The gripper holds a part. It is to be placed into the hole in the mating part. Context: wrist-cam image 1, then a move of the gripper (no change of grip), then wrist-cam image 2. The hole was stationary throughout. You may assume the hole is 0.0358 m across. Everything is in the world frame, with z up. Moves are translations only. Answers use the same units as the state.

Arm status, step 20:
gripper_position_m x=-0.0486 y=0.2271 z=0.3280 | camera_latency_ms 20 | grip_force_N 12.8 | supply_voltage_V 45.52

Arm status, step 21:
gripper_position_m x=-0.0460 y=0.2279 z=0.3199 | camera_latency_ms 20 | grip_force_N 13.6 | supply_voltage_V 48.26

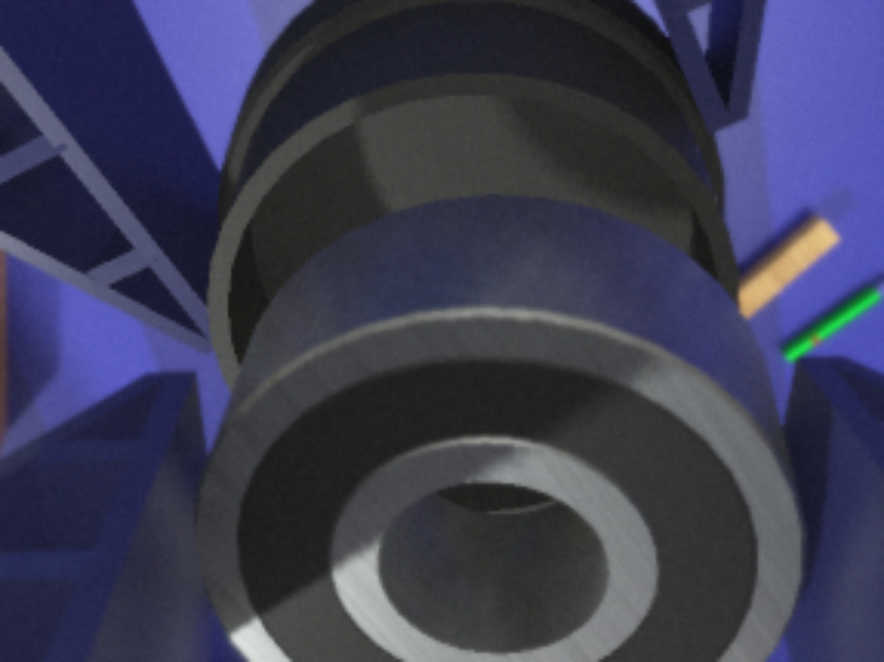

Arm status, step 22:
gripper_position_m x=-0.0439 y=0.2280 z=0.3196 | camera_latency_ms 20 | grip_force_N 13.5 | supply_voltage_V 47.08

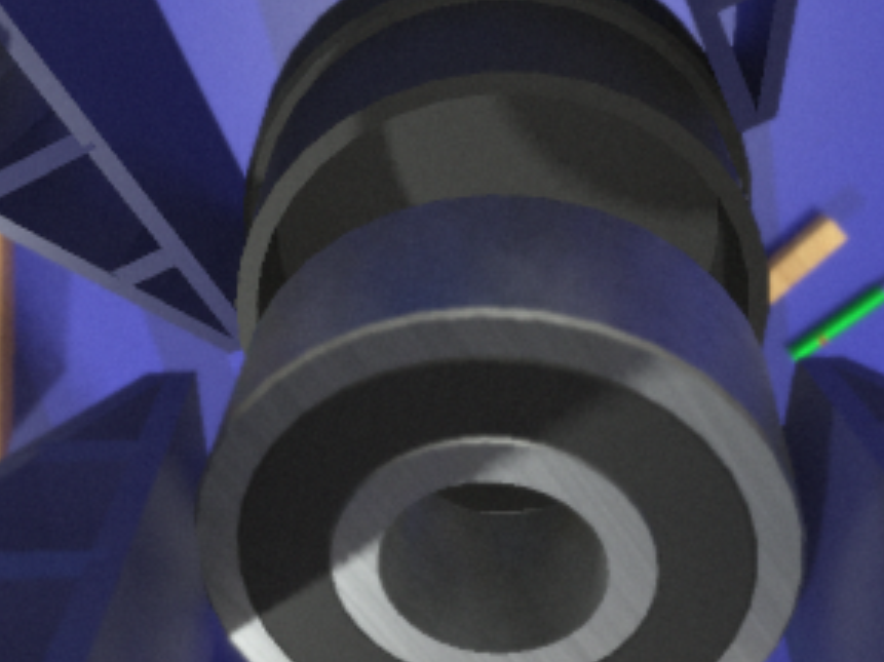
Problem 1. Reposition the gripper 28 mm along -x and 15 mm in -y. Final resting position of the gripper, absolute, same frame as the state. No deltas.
x=-0.0719 y=0.2130 z=0.3196

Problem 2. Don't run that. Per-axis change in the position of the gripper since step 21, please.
x=0.0021 y=0.0001 z=-0.0003
